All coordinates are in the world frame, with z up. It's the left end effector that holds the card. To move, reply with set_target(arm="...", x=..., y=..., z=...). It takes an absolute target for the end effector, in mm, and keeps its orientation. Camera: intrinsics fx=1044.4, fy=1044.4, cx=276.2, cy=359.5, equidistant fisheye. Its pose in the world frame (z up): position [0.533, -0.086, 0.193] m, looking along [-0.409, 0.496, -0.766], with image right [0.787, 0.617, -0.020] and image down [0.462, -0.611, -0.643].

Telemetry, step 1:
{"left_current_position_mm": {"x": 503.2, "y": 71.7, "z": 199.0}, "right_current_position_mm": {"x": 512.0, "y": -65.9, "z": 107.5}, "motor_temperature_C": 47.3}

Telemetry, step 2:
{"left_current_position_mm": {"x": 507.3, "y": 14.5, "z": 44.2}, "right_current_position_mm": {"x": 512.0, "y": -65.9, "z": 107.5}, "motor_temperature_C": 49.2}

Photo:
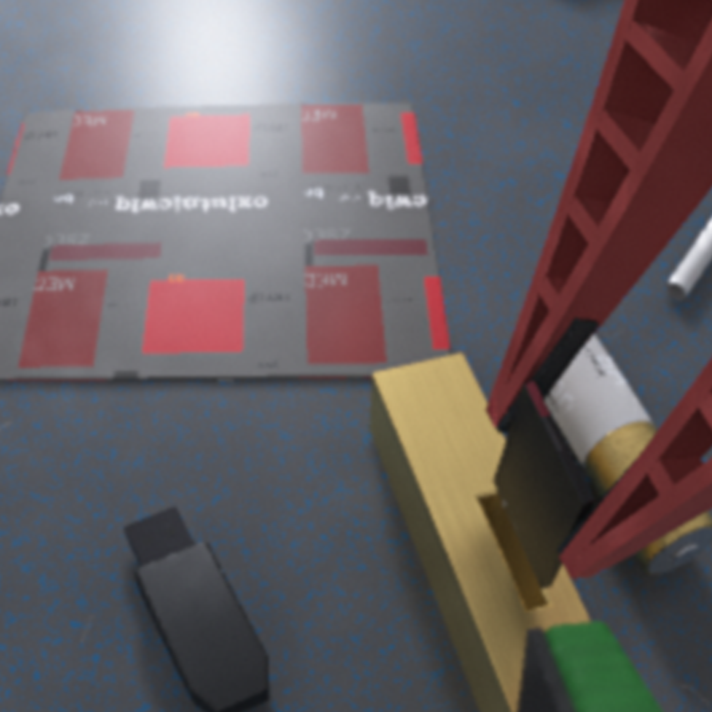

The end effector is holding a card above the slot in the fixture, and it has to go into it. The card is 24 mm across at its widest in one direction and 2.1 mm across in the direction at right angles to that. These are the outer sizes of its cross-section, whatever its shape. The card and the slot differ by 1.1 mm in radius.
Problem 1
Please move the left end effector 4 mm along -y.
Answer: set_target(arm="left", x=507.3, y=10.5, z=44.2)

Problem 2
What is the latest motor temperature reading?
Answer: 49.2 C
